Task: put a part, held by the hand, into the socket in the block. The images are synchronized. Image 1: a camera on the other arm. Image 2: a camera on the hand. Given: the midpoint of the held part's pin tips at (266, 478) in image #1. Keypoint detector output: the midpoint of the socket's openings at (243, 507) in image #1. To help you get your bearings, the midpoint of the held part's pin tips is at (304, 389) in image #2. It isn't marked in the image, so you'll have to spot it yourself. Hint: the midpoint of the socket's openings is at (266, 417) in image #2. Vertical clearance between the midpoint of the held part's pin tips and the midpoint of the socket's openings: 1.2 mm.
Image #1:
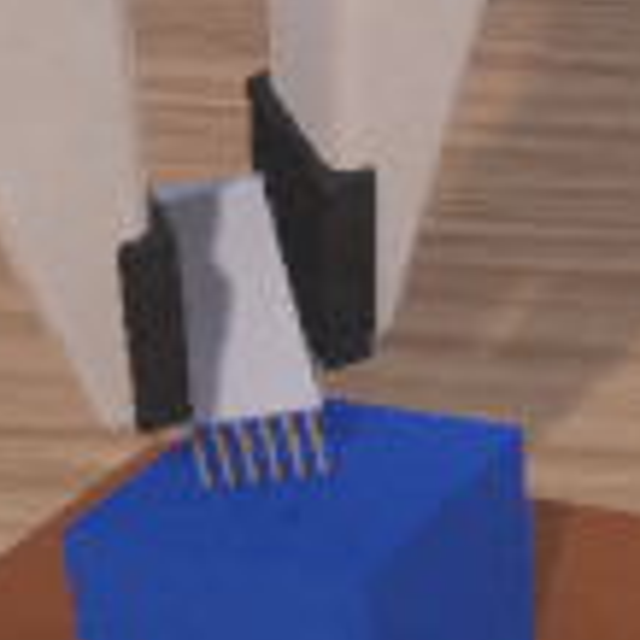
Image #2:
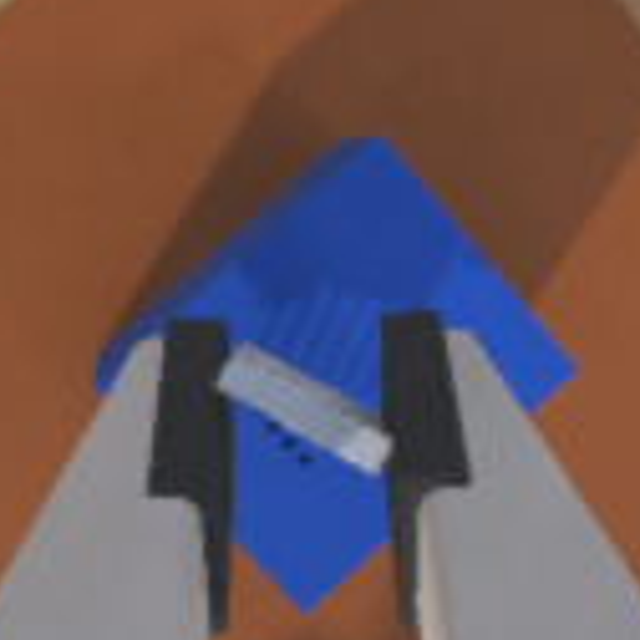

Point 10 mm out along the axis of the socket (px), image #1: (232, 419)
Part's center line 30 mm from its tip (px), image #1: (190, 207)
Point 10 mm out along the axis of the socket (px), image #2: (277, 433)
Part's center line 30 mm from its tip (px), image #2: (305, 412)
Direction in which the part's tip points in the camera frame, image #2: [0.00, -0.04, 1.00]
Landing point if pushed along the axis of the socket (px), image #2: (303, 387)
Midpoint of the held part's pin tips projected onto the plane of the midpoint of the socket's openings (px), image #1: (268, 488)
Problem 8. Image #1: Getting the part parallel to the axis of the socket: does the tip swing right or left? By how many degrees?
Left, 9 degrees
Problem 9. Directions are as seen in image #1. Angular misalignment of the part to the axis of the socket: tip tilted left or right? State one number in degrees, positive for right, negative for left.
9
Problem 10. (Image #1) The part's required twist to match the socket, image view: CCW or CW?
CW
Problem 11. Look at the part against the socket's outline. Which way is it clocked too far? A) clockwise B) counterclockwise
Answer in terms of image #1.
B
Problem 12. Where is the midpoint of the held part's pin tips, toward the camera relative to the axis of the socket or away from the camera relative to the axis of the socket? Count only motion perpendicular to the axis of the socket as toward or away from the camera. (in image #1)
Away
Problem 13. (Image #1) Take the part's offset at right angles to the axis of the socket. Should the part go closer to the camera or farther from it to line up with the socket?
Closer
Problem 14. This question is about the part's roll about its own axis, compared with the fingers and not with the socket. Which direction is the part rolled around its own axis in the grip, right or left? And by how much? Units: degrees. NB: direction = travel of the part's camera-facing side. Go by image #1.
Left, 31 degrees
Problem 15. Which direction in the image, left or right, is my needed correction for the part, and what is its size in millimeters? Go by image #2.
Left, 4.0 mm
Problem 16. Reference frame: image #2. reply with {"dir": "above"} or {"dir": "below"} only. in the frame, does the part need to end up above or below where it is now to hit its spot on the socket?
{"dir": "below"}
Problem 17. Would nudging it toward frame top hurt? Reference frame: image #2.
Yes
